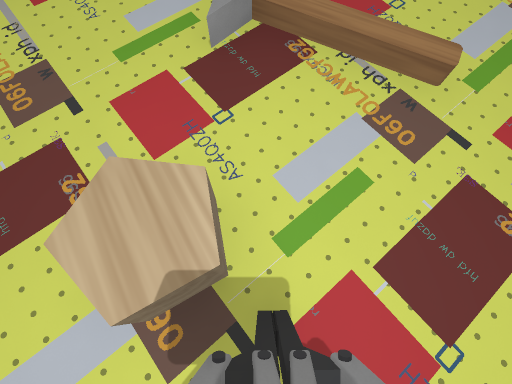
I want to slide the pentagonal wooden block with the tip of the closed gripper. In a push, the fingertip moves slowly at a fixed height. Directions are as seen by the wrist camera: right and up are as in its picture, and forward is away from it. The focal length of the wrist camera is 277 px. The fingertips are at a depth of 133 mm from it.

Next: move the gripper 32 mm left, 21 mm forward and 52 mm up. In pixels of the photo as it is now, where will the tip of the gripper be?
[212, 210]

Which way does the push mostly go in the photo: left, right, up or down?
up

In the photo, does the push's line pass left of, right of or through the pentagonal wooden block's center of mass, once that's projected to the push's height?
Right of it

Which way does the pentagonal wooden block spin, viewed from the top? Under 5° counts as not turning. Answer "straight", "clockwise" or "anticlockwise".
anticlockwise

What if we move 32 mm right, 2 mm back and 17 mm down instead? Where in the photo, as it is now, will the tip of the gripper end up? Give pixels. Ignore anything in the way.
[339, 359]
